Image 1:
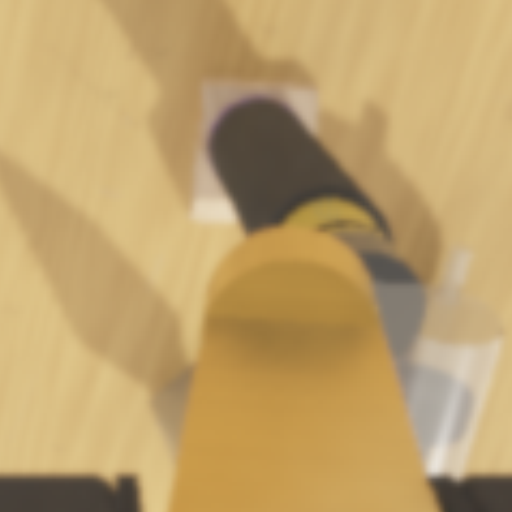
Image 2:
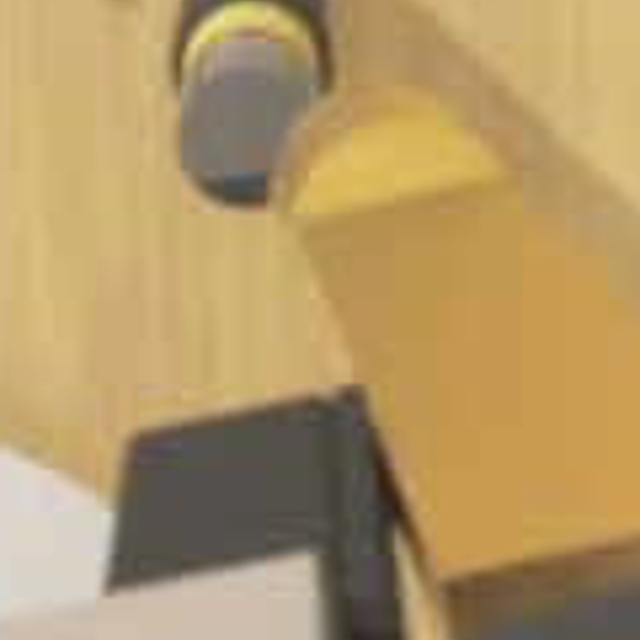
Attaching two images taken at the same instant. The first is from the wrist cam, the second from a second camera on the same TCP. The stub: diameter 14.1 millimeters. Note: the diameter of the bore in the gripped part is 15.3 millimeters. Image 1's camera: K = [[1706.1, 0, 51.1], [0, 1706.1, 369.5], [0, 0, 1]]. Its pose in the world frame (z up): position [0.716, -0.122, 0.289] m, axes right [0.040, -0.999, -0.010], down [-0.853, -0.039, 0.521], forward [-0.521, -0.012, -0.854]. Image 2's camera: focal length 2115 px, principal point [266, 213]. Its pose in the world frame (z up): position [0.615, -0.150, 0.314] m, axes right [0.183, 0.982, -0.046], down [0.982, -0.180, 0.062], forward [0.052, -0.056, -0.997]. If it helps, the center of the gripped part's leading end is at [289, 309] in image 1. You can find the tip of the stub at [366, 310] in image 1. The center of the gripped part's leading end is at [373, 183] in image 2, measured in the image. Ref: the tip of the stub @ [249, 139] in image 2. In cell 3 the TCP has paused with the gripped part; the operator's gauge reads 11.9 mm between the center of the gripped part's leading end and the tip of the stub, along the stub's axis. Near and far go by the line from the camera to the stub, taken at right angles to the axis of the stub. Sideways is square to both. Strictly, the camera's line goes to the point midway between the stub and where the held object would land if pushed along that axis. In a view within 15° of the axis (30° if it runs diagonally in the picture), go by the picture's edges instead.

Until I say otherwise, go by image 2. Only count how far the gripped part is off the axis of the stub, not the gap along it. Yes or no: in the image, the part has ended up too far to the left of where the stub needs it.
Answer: No

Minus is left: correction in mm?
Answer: -11.2 mm

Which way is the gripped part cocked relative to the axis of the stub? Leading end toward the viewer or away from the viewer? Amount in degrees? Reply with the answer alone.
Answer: away, 1.2 deg

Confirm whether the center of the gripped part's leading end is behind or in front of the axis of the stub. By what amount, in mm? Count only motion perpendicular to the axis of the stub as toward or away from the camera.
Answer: behind, 1.6 mm

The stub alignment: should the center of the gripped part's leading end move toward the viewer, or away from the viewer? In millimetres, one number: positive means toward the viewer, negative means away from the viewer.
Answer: 1.6

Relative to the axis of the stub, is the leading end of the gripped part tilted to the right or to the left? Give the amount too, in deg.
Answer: left, 6.8 deg

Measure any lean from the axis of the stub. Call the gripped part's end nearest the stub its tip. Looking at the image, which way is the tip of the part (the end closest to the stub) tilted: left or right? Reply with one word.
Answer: left
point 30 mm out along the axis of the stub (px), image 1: [418, 388]
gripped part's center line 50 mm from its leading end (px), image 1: [296, 469]
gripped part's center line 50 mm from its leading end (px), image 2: [496, 373]
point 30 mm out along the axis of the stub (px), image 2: [246, 237]
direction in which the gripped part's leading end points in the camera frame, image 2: [-0.12, -0.27, 0.96]
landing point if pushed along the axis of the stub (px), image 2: [367, 147]
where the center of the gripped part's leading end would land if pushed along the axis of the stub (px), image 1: [275, 282]
